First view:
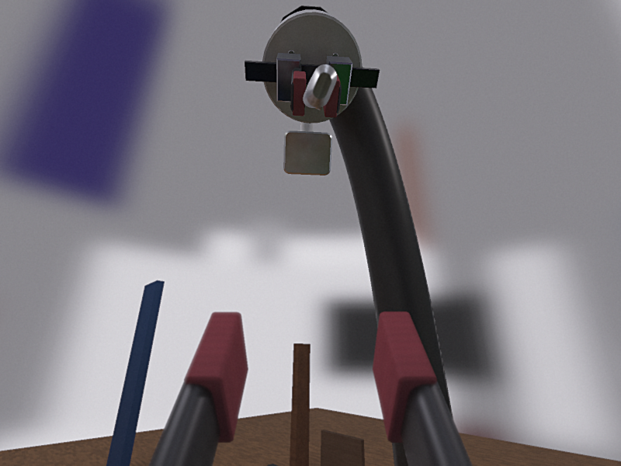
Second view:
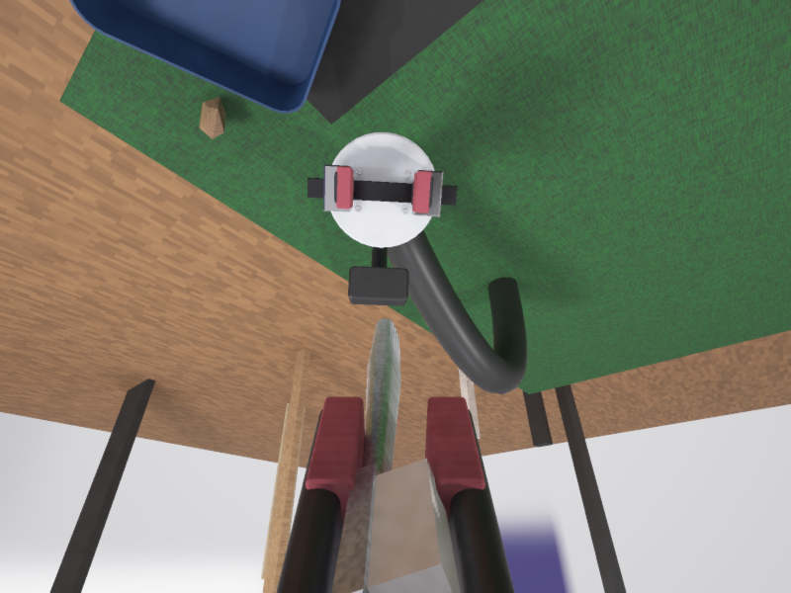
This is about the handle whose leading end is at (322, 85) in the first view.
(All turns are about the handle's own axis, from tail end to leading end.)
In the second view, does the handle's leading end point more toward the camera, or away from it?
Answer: away

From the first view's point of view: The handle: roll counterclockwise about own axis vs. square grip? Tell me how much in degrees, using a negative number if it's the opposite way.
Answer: -20.7
